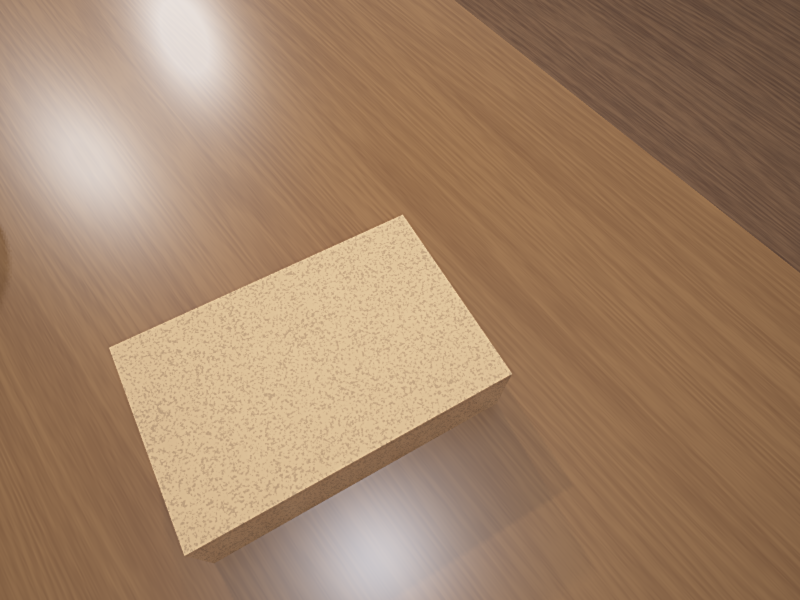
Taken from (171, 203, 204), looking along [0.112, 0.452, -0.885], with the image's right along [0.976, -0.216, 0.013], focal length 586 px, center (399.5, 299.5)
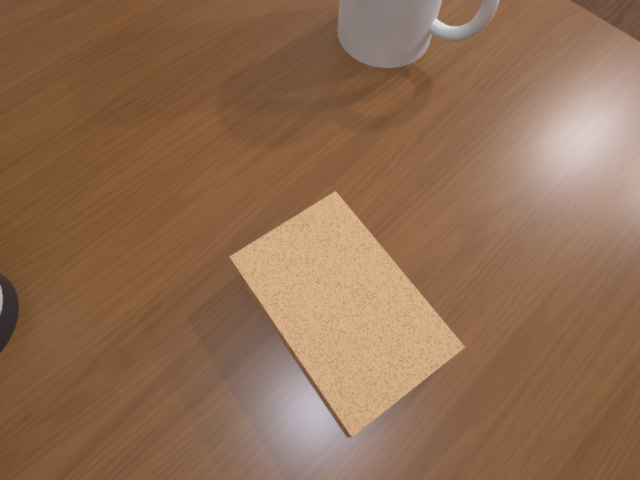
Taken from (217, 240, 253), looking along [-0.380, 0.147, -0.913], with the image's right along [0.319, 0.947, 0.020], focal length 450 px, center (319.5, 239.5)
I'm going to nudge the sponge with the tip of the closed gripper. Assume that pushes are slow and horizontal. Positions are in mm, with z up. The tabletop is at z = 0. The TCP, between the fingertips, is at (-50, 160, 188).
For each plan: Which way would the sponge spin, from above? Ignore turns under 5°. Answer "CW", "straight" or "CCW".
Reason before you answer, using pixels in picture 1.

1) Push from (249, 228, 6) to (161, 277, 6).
Center of mass: (314, 377)
Path: (603, 467) to (319, 384)
Looking along the push, its line passes 1 mm right of the center of mass.
The fingertip meets that side 44° from head-on, so it slides along it, and the force ends up right of the center of mass.
That turns it counterclockwise.
Answer: CCW
